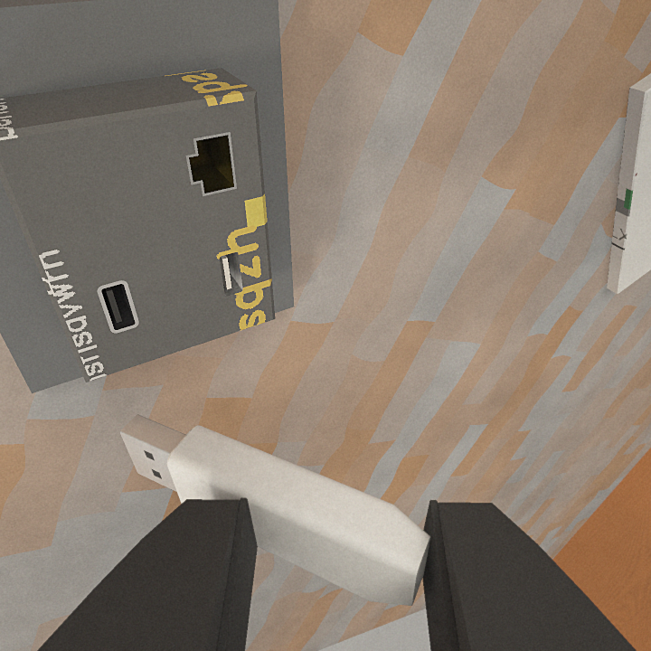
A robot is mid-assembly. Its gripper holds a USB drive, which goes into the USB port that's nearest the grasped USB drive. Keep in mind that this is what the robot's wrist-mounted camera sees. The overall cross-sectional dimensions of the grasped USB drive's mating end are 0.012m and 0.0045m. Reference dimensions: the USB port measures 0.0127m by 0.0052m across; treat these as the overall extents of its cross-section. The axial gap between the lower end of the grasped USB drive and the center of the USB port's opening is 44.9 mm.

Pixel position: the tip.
(137, 444)
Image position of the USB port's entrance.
(118, 307)
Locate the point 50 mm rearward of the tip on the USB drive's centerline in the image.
(400, 562)
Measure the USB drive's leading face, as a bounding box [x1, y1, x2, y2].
[118, 413, 153, 473]
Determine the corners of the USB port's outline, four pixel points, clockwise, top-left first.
(100, 289), (123, 283), (135, 324), (114, 330)
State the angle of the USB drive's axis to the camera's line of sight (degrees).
54°
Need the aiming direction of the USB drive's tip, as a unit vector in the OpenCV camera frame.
[-0.89, -0.26, 0.37]
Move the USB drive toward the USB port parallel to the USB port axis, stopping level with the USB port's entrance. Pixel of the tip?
(91, 309)
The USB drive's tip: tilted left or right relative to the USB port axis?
Left
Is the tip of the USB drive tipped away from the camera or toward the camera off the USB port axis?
Away
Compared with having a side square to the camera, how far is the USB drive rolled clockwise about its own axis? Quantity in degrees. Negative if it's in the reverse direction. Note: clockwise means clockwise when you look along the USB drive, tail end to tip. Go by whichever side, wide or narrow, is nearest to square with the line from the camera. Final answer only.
26
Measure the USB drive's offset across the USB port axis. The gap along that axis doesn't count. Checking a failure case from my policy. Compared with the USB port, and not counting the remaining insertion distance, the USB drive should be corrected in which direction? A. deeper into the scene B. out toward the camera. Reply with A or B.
A
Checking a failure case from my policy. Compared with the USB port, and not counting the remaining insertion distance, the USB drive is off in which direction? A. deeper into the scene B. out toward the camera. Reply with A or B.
B
